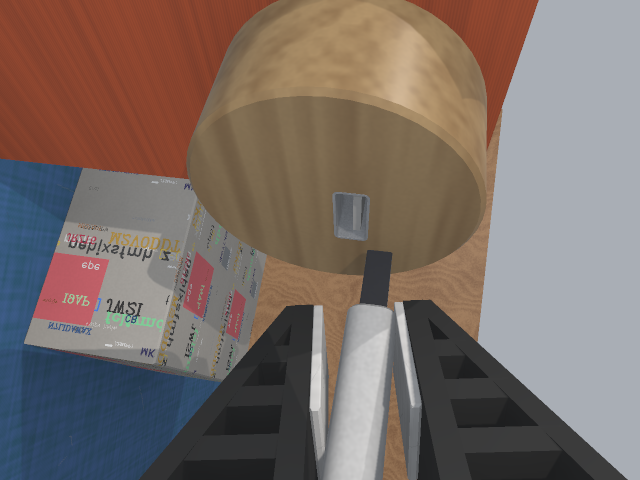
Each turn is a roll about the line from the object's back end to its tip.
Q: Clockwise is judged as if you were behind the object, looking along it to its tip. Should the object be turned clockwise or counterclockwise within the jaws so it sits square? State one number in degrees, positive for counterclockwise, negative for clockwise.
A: 1
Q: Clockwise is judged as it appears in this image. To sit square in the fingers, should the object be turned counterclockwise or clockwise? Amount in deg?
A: 1° counterclockwise
